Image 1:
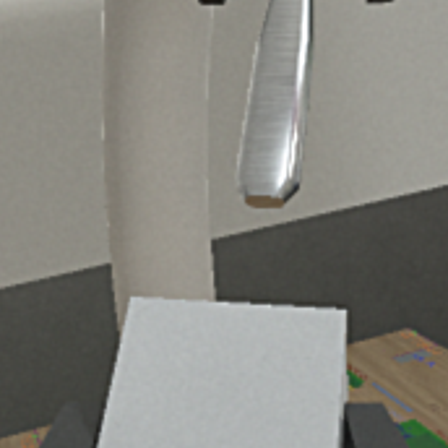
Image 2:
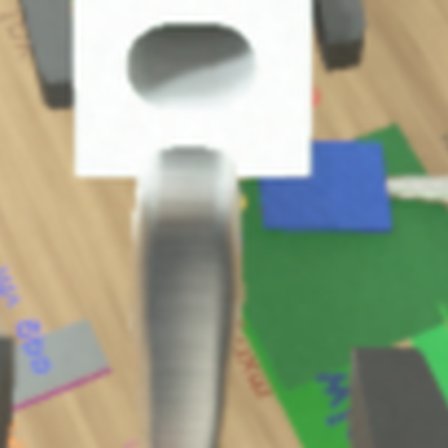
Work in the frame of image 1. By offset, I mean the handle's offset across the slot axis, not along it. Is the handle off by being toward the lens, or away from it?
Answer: Away from the lens, 2.5 mm.

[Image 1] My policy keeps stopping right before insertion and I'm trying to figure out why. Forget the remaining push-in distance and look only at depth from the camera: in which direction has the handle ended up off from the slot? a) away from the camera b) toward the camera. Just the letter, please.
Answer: a
